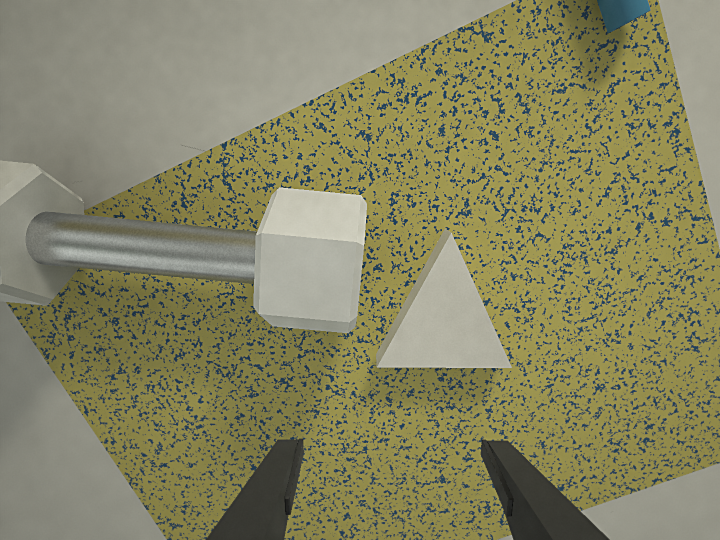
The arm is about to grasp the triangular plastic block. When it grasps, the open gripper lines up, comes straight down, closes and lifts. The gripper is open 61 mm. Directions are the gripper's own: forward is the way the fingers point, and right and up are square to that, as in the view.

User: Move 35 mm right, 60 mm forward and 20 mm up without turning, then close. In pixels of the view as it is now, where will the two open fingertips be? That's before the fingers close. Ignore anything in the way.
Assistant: (394, 326) and (522, 327)

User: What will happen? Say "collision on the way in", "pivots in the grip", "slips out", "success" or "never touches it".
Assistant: never touches it
